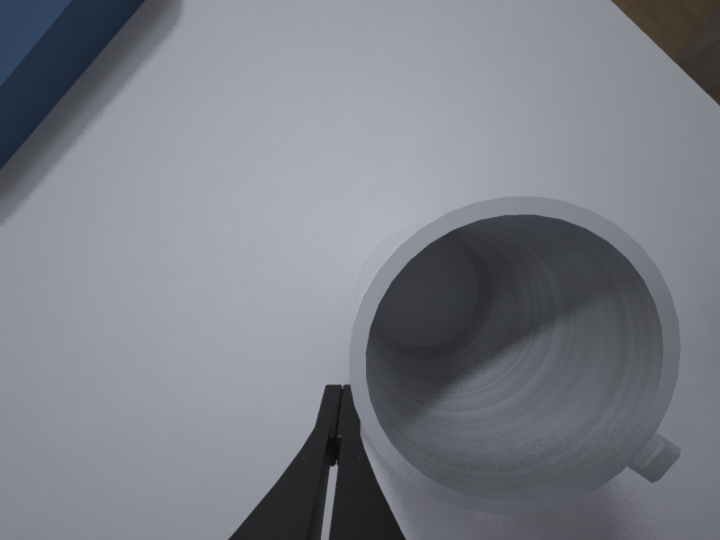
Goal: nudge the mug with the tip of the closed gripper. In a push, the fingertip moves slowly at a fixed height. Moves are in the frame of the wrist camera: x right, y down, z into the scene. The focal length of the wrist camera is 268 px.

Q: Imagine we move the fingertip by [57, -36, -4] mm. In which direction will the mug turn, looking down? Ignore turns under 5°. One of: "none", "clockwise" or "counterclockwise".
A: counterclockwise

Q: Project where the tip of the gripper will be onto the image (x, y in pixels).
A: [456, 326]

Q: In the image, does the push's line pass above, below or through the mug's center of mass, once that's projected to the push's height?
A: Below it

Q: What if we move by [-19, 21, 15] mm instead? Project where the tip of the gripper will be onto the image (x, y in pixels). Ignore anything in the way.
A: [311, 420]
